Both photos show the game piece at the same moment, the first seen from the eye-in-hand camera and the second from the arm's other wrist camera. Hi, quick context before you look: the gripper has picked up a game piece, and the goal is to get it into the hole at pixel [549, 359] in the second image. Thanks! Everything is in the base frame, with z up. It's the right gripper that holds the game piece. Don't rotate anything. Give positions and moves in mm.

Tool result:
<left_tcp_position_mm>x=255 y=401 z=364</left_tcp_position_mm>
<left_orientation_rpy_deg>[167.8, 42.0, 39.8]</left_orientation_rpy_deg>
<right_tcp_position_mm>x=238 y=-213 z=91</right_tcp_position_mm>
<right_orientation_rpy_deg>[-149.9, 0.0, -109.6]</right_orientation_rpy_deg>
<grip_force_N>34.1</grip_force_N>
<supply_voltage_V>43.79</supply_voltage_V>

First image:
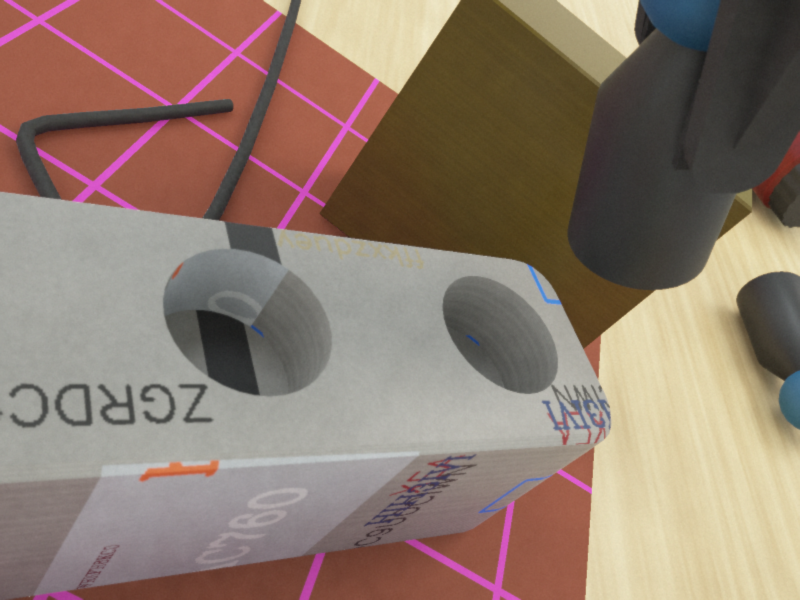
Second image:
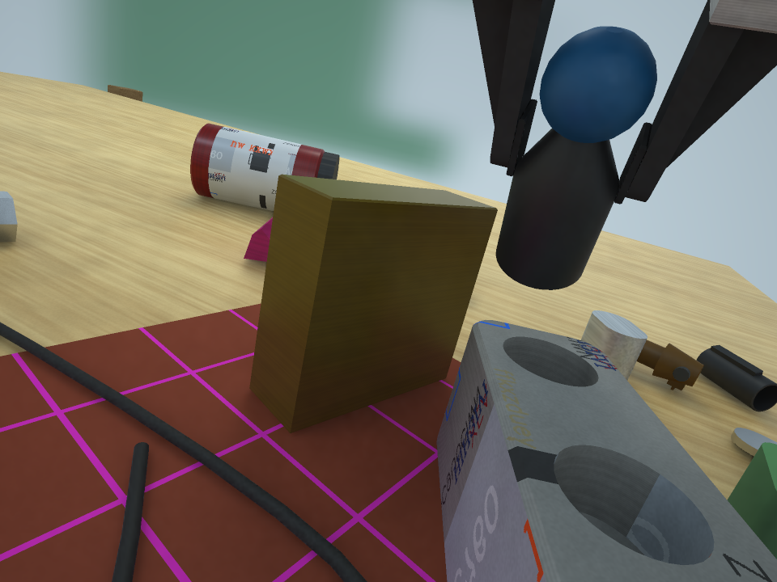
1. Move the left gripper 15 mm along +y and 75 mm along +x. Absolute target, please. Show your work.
Now at x=255 y=401 z=364
Move by x=75 y=15 z=0
x: 255 + 75 = 330
y: 401 + 15 = 416
z: 364 + 0 = 364
=> x=330 y=416 z=364
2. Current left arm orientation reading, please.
[167.8, 42.0, 39.8]
